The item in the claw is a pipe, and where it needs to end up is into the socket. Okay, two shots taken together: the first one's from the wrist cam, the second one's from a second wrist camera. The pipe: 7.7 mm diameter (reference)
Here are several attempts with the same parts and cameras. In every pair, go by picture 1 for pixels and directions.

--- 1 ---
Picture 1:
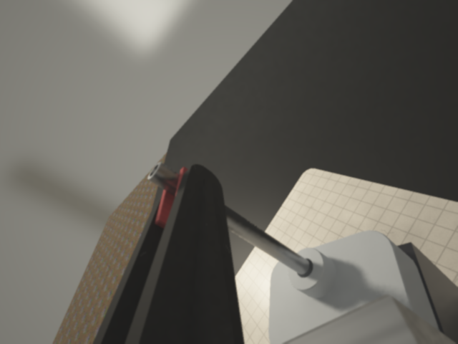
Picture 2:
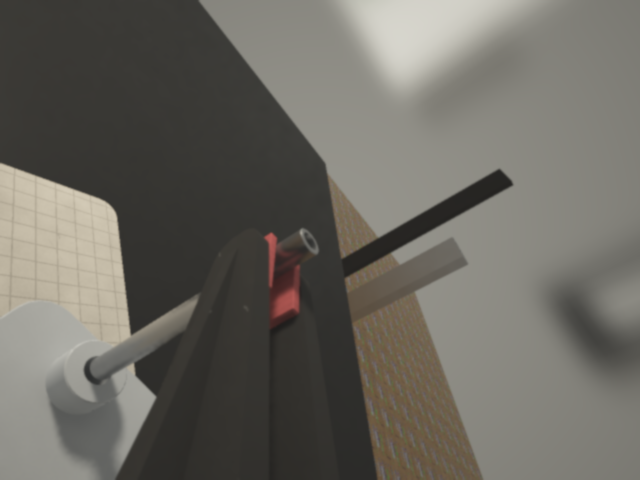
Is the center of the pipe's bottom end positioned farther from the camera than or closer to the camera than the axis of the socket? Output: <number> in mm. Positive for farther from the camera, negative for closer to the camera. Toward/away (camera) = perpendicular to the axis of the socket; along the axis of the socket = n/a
0

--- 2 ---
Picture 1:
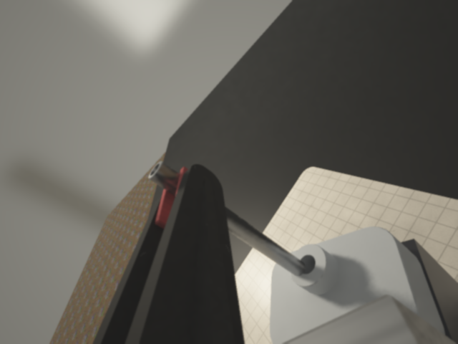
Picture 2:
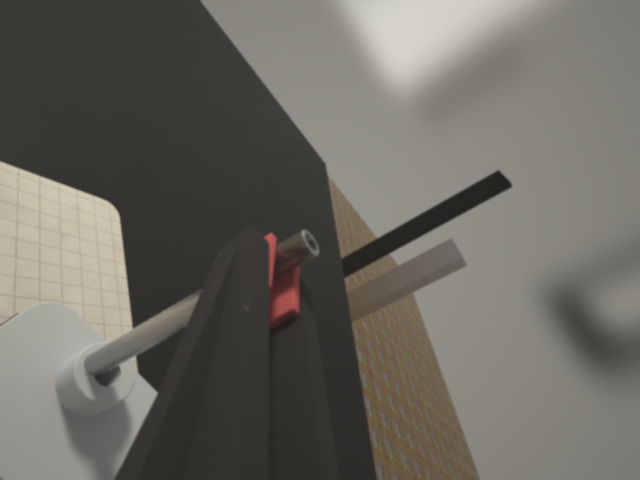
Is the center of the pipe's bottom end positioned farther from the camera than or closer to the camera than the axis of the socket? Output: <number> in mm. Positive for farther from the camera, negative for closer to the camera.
3

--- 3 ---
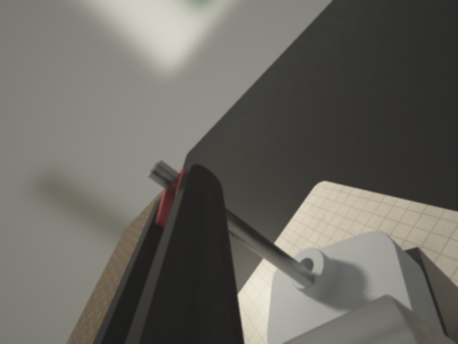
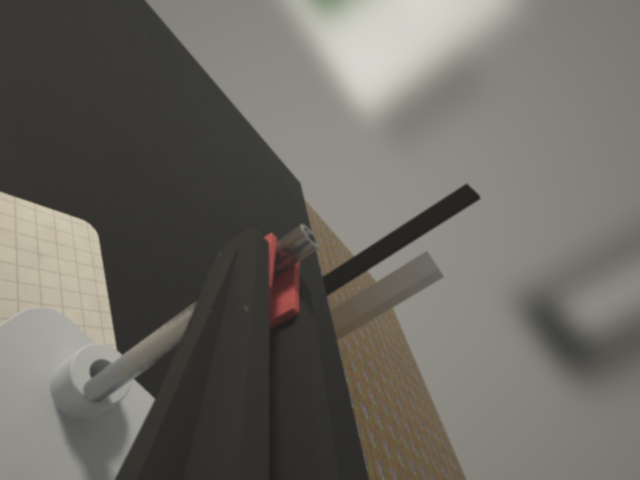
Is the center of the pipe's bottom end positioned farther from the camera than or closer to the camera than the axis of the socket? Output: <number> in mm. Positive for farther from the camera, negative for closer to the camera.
-6
